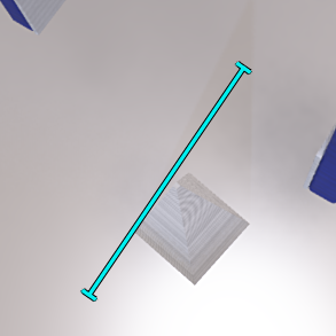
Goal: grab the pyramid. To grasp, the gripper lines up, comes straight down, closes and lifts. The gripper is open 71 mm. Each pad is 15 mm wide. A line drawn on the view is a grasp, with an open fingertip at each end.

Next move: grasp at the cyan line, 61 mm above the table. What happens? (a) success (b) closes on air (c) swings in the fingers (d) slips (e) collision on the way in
b
